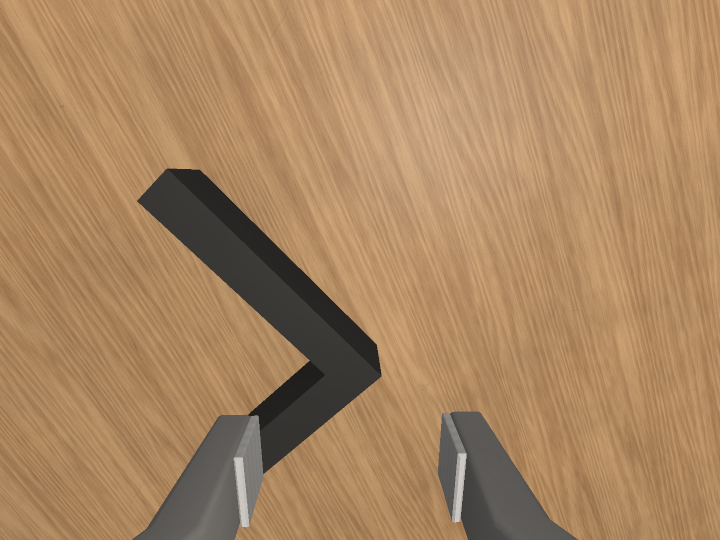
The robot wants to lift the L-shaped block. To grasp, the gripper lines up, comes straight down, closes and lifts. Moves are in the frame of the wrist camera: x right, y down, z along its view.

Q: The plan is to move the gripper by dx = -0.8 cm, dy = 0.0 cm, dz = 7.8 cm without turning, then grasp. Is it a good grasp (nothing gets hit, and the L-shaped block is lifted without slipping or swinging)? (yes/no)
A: yes

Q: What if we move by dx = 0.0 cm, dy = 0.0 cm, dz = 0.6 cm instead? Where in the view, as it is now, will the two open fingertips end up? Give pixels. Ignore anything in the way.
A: [268, 434] and [434, 431]

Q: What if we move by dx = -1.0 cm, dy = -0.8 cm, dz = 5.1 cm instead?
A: [272, 362] and [386, 361]

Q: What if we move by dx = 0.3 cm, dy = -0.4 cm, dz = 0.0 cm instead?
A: [272, 430] and [450, 428]
